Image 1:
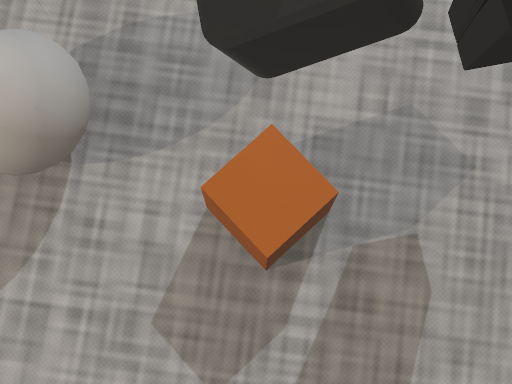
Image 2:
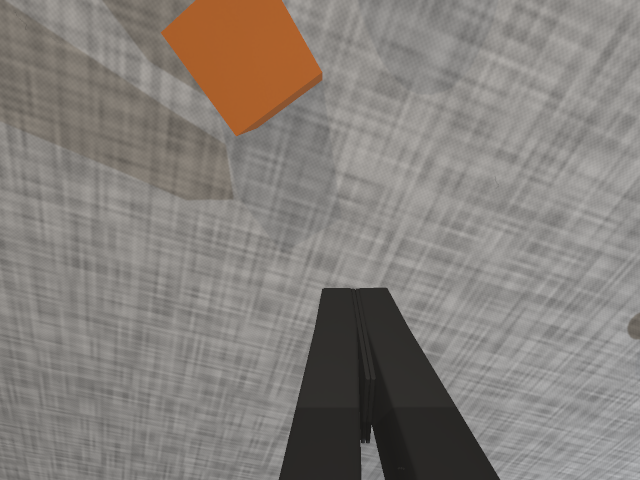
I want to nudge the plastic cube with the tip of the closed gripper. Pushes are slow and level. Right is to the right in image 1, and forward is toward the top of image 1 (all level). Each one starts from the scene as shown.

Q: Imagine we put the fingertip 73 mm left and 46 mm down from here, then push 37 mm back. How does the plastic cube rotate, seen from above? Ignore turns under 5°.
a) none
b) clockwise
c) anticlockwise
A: a

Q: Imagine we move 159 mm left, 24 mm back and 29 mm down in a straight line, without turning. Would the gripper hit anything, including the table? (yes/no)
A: yes

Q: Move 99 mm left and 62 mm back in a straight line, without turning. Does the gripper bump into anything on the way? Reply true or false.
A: false

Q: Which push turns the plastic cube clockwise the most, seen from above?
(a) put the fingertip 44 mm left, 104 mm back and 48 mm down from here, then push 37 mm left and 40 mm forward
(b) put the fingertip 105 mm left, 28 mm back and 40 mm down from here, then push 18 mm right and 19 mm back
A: (a)

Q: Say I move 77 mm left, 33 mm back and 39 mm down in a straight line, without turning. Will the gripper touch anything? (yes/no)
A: yes
